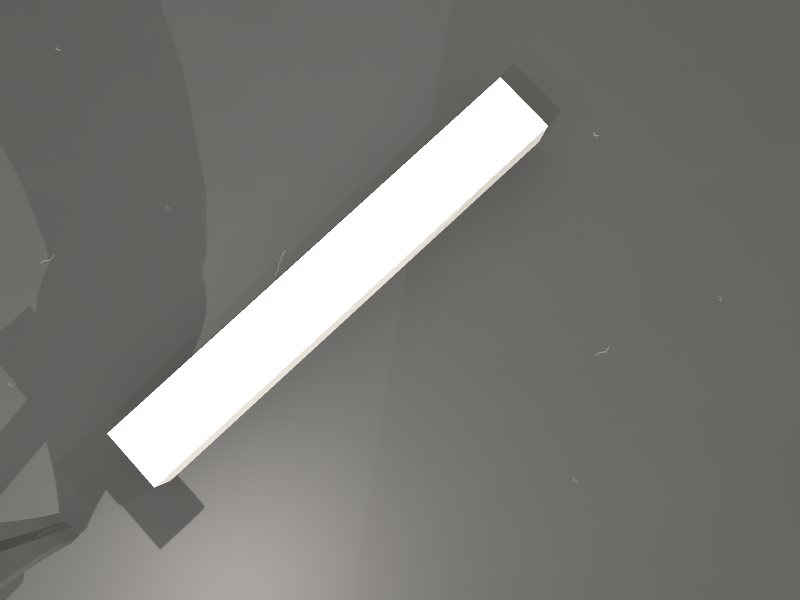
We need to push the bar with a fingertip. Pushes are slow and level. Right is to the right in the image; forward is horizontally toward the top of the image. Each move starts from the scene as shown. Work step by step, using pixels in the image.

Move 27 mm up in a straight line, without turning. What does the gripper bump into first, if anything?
Path of the gripper's tip: (66, 527) to (40, 538)
Height above the table: 5 mm to 32 mm
Nothing is in the way.
Answer: Nothing

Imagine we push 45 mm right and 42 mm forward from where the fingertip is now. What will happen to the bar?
Center of mass: (334, 279)
Path: (66, 527) to (163, 439)
The line of the push goes through the center of mass.
That leaves almost no lever to turn it.
Answer: It slides along with almost no turn.

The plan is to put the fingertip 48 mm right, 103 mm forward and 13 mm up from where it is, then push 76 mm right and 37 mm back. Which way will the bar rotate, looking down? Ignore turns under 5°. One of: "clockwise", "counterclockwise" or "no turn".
Center of mass: (334, 279)
Path: (164, 311) to (322, 389)
Looking along the push, its line passes 50 mm right of the center of mass.
Pushing on the right turns it counterclockwise.
Answer: counterclockwise
